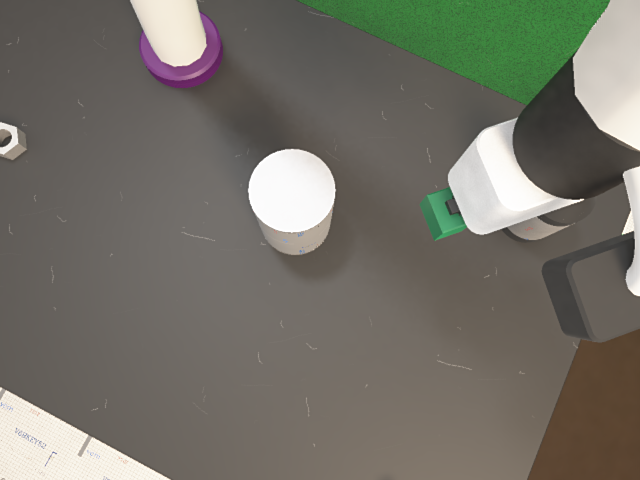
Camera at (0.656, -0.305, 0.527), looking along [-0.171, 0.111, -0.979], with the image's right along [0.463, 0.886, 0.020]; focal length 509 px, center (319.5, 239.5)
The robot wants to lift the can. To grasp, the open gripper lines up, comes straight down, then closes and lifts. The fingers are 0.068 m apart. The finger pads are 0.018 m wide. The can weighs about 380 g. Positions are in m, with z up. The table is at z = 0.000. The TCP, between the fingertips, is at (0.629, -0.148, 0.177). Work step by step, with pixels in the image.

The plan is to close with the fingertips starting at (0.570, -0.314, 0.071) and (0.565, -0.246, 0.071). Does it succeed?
Open fingertips: (257, 264) and (320, 226)
Their height above the table: 0.071 m
Way in: a finger hits the can at (325, 205).
Answer: No
